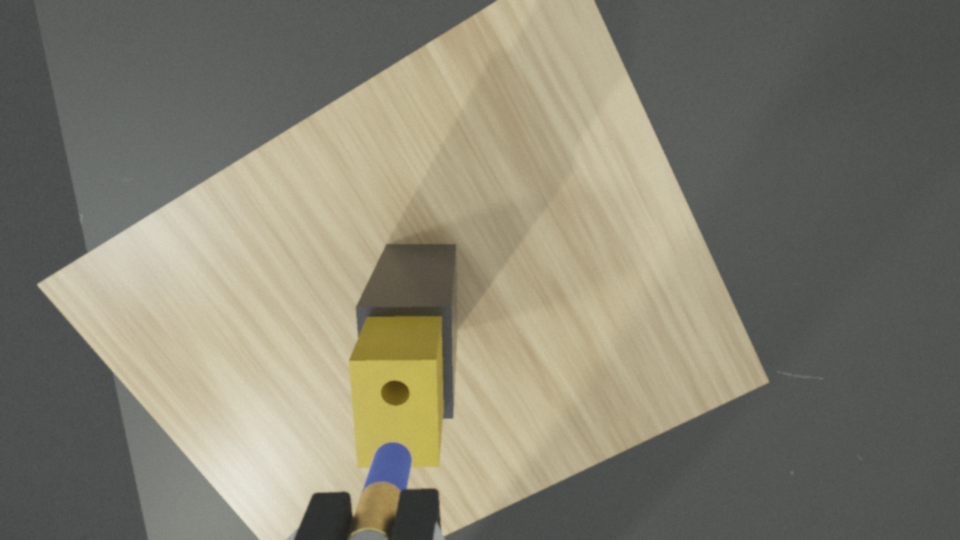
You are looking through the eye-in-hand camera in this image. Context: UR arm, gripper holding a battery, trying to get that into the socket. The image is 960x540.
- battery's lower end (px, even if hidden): (392, 459)
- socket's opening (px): (395, 393)
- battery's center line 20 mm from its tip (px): (383, 495)
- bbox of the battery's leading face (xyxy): [374, 442, 411, 477]
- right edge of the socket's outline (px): (409, 395)
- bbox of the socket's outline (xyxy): [380, 380, 409, 405]
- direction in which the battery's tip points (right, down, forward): [-0.04, -0.10, 0.99]
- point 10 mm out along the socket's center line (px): (392, 406)
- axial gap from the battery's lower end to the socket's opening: 74.7 mm
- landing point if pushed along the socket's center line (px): (416, 340)
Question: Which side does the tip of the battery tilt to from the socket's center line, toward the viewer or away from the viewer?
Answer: away
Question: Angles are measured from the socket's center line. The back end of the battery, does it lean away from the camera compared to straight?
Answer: No
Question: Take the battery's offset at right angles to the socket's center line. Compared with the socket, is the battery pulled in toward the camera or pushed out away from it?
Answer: Pulled in
